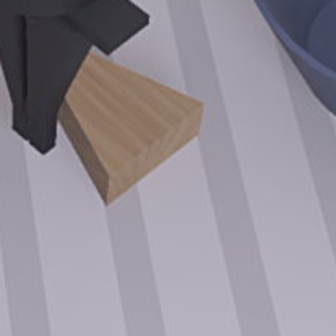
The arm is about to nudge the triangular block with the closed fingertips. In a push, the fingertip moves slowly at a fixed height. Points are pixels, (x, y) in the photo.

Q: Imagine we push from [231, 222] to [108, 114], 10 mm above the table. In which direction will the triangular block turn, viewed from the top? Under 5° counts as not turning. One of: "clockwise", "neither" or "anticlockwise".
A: neither
